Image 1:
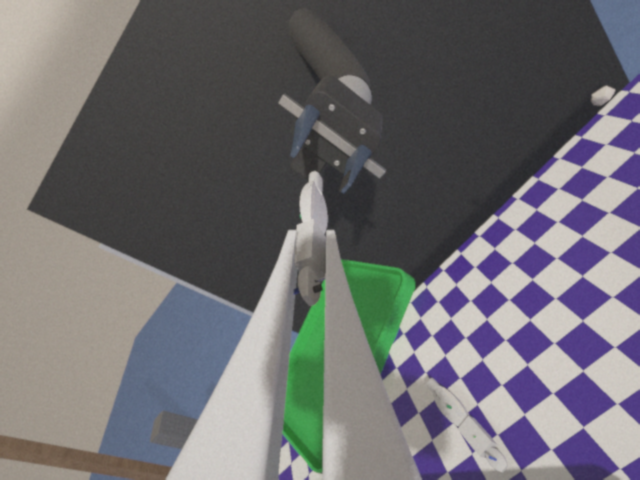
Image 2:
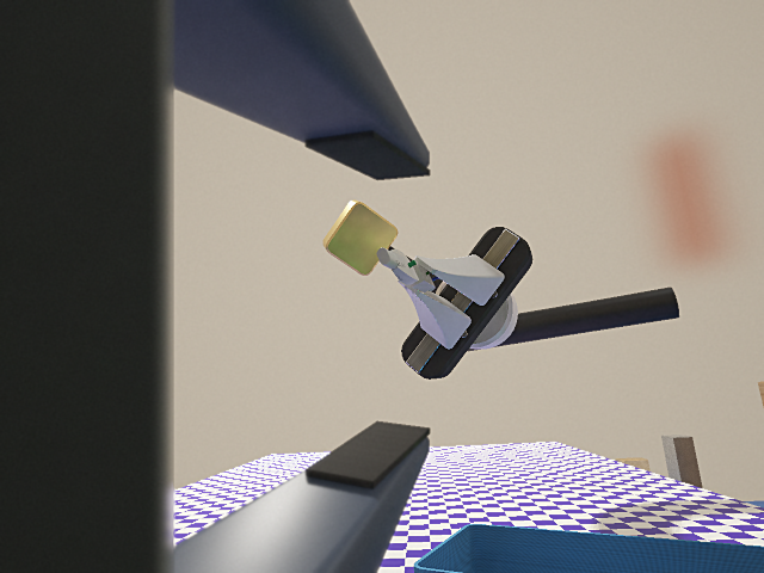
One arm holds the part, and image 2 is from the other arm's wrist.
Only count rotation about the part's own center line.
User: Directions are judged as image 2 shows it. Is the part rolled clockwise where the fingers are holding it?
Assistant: Yes
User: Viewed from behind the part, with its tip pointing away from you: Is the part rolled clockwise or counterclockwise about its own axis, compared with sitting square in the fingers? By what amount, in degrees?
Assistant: Counterclockwise, 26°
